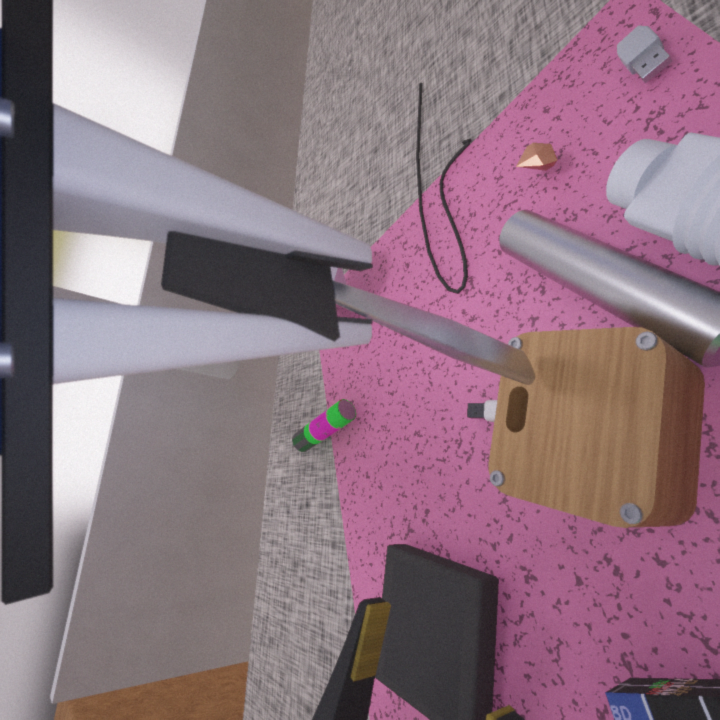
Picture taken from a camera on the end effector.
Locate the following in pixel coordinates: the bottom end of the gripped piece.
[529, 369]
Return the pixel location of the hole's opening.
[516, 409]
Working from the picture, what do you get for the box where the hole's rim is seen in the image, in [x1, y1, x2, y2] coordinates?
[505, 386, 528, 432]
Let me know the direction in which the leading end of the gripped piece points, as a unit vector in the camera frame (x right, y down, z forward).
[0.77, 0.23, 0.60]
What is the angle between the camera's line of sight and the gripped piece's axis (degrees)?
31.5
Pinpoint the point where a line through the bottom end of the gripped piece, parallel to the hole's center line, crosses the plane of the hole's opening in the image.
[538, 373]
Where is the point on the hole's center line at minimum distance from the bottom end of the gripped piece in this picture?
[508, 406]
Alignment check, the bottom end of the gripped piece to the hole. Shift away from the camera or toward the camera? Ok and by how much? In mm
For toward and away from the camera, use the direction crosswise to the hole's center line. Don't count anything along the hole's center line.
3.2 mm away
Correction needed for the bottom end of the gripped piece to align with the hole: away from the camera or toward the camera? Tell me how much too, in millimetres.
3.2 mm away
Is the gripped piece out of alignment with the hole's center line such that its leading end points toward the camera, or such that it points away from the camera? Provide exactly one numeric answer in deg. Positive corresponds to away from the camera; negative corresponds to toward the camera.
0.2
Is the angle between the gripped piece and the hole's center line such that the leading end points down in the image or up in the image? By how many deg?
0.2° up
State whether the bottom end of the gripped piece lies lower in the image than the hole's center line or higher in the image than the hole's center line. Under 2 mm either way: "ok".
higher
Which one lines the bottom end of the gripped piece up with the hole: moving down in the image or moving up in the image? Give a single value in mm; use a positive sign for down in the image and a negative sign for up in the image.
16.6
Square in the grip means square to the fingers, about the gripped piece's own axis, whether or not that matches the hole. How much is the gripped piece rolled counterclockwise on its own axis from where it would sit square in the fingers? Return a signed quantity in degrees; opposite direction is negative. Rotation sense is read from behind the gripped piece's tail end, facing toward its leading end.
28.2
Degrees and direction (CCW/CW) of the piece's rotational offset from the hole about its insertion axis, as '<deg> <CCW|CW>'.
28.3 CCW
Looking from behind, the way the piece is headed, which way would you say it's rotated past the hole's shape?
Counterclockwise.
